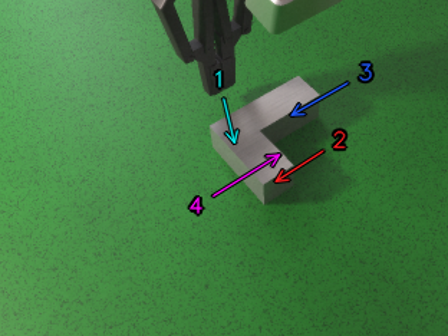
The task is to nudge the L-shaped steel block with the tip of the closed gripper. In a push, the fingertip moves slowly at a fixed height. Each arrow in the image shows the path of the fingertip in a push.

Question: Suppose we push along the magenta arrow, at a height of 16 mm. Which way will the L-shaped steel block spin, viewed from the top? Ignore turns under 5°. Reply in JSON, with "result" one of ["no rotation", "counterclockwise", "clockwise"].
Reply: {"result": "counterclockwise"}
